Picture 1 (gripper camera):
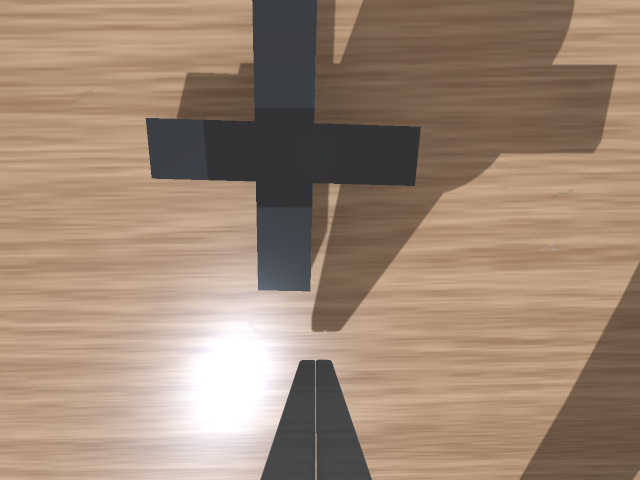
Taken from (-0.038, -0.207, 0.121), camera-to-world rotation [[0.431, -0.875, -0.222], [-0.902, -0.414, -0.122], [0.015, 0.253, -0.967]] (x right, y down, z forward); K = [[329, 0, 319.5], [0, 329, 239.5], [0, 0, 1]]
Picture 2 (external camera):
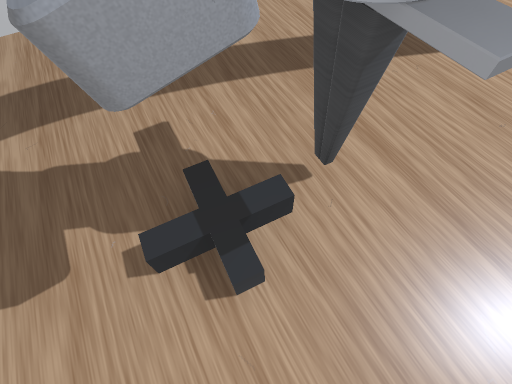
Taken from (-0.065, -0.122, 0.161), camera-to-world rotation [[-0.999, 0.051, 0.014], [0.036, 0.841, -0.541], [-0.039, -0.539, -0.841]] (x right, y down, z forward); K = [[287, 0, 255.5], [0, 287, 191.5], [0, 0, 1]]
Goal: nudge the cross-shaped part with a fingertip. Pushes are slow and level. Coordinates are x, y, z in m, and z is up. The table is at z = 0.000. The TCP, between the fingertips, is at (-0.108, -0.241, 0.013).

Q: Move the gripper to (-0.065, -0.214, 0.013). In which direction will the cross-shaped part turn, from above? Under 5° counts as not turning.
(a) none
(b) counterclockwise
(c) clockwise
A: a

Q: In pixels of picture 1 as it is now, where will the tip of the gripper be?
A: (298, 239)
